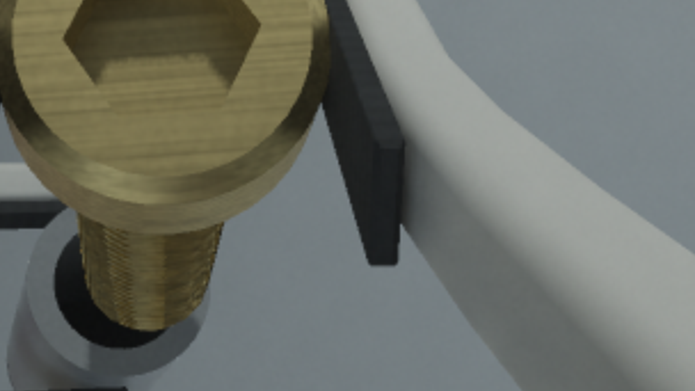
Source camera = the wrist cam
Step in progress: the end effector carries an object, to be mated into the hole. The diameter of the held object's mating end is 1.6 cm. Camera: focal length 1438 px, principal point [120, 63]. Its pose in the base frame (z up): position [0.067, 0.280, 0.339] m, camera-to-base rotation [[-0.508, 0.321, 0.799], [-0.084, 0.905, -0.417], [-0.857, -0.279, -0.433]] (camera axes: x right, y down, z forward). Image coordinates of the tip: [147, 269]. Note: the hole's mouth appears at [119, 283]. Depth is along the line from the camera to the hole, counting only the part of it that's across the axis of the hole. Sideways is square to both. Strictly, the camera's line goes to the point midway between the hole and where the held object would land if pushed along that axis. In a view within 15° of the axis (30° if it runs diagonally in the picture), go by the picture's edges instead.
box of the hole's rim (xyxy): [53, 219, 184, 348]
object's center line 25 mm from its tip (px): [150, 221]
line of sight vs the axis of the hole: 15°
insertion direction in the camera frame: [-0.12, 0.37, 0.92]
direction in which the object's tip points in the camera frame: [0.01, 0.34, 0.94]
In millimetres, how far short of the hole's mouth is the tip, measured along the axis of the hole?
Can't tell exactly from nearly end-on: probably 3 to 23 mm. A side view would help.
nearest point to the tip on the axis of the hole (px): [127, 268]
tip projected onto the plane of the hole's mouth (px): [139, 284]
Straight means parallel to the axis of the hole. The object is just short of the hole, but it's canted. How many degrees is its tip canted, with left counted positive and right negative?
-6°
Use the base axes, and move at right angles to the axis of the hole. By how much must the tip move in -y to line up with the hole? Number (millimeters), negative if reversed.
0
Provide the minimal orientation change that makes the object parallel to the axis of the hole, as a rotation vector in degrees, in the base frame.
[1, -7, 2]
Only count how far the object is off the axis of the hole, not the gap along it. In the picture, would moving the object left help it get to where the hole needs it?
Yes
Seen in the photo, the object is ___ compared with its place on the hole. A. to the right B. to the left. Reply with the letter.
A
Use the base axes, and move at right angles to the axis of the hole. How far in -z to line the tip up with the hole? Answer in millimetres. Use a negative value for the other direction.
-2
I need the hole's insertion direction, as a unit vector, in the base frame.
[0.92, -0.04, -0.40]
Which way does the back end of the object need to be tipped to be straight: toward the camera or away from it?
The back end needs to be tipped away from the camera.
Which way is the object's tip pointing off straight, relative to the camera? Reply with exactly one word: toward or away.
away
